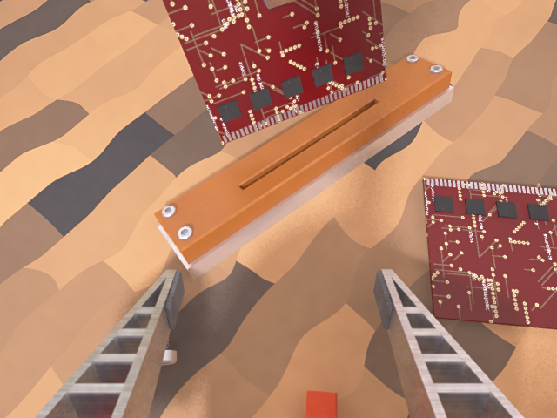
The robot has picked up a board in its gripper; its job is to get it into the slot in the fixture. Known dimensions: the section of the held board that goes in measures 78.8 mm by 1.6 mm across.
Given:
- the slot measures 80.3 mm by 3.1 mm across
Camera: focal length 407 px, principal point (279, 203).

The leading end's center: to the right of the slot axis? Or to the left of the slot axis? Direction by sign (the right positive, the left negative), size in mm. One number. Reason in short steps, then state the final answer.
Leading end at (305, 111), slot at (313, 140)
Gap along the axis ≈ 12.2 mm
Pushed straight in, it lands at (308, 132)
Its miss has a component of 3.9 px to the left
Scale that way ≈ 2.19 px/mm
Offset = 3.9 / 2.19 = 1.8 mm
Answer: -1.8
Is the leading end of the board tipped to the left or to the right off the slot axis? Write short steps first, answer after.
Leading end at (305, 111)
30 mm back along its center line: (289, 45)
If it were straight, that would be at (296, 48)
The difference has a component of 6.3 px to the left
At about 2.57 px/mm, that's 6.3 / 2.57 = 2.5 mm
Its tail end leans asin(2.5 / 30) = 5° that way, so its leading end points to the right
Answer: Right
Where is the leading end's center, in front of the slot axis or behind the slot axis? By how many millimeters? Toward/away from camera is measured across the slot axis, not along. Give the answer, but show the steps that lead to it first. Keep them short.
Leading end at (305, 111), slot at (313, 140)
Gap along the axis ≈ 12.2 mm
Pushed straight in, it lands at (308, 132)
Its miss has a component of 8.4 px away from the viewer
Scale that way ≈ 1.43 px/mm
Offset = 8.4 / 1.43 = 5.9 mm
Answer: Behind, 5.9 mm
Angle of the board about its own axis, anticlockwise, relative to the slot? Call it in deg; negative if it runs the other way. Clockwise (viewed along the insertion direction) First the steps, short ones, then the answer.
Across its leading end, its midline runs from (225, 142) to (382, 81)
Matched to the slot, that would run from (235, 154) to (367, 73)
So it's rolled about 18° clockwise
Answer: -18
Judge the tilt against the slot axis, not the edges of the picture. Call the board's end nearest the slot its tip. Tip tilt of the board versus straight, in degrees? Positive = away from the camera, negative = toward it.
-8°
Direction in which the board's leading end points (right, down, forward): [0.25, 0.72, 0.65]
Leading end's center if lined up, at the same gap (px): (310, 119)
